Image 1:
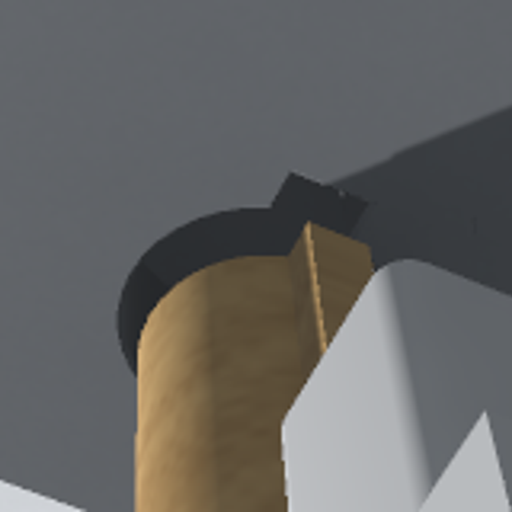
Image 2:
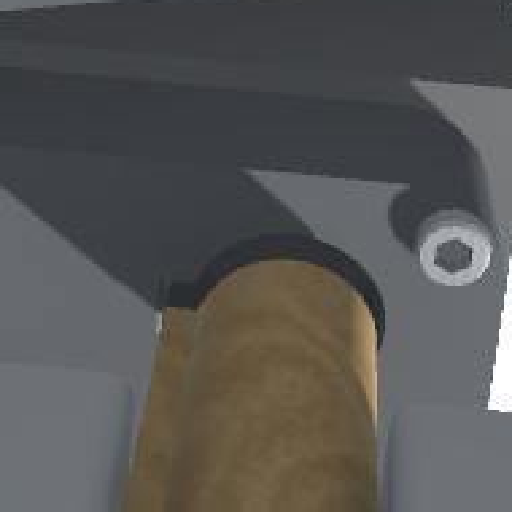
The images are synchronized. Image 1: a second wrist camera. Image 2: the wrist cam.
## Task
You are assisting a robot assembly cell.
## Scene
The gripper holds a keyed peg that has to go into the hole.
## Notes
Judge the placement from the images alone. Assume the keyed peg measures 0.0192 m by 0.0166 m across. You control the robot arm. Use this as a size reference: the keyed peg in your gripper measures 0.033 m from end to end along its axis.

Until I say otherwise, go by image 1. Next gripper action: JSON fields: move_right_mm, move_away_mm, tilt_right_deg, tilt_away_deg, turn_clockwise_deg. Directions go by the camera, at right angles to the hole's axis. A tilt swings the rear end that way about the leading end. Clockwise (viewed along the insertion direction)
{"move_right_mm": -0.4, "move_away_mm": -0.3, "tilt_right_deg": 0, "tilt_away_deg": 0, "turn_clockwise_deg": 0}

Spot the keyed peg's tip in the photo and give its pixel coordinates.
(263, 359)

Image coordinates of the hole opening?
(254, 321)

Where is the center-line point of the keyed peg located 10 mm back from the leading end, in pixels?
(273, 481)

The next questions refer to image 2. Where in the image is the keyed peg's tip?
(284, 338)

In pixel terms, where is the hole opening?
(286, 320)

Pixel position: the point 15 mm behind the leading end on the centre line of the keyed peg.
(274, 462)

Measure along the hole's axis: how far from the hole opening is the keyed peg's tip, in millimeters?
3.3 mm

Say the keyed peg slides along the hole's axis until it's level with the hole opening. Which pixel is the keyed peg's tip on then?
(286, 315)

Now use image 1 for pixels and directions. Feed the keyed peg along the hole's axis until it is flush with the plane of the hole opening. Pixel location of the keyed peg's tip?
(260, 324)
